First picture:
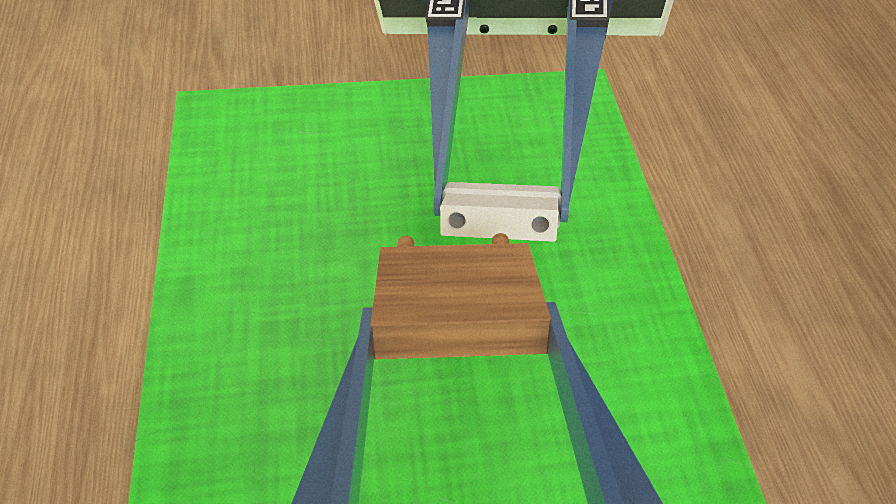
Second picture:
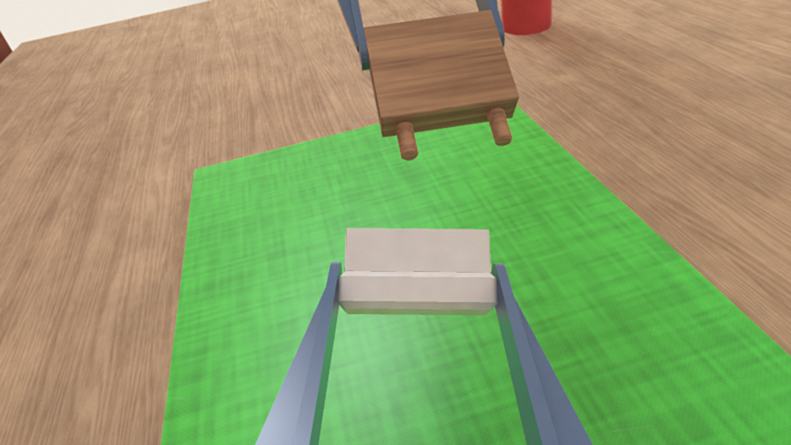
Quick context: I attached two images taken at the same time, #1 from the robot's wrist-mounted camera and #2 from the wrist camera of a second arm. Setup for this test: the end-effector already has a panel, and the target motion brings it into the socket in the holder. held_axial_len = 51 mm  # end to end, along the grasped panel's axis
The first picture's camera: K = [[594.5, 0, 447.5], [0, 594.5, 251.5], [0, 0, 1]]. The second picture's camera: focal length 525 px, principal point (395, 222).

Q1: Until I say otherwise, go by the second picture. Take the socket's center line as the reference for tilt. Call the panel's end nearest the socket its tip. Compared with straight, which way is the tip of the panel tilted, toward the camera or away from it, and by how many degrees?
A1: Toward the camera, 5°
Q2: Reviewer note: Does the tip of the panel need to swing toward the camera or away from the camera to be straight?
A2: The tip needs to swing 5° away from the camera.
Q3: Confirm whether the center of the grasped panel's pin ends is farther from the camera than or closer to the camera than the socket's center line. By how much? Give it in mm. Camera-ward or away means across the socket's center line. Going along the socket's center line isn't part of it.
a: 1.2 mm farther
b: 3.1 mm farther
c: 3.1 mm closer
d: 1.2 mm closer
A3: c
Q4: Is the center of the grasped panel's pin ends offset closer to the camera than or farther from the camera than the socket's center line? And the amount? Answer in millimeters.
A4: Closer, 3.1 mm
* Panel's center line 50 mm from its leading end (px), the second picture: (427, 31)
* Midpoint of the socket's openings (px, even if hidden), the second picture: (416, 234)
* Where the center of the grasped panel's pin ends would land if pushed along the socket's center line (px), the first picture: (463, 211)
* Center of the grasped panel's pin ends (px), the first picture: (453, 241)
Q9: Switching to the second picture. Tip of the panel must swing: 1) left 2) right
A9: 1
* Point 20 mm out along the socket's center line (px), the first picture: (493, 245)
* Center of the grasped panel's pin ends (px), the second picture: (457, 149)
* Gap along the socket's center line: 27.3 mm
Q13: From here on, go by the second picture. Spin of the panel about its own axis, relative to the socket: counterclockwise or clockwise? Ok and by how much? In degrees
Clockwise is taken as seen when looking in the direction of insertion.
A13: 0°
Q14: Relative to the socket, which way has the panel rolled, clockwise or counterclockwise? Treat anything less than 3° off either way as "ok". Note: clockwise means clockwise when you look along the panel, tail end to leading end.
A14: ok
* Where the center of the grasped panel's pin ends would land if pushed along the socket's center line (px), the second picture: (459, 231)
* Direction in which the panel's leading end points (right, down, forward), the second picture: [0.17, 0.90, -0.40]
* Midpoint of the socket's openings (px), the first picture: (498, 223)
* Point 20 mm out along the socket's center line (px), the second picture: (416, 175)
